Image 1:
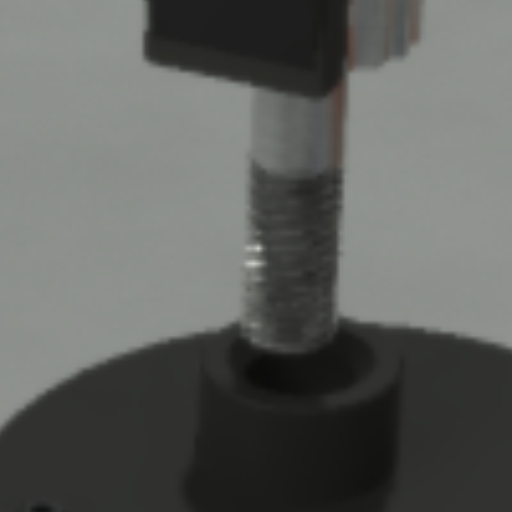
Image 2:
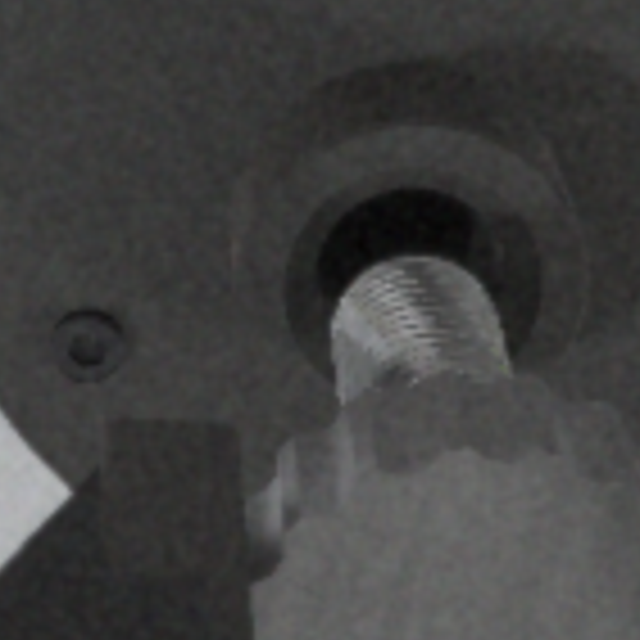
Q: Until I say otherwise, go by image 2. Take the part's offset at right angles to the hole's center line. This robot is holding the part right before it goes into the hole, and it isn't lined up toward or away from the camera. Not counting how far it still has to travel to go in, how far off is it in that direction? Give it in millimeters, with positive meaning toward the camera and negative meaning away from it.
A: -1.5 mm
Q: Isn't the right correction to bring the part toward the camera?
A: Yes
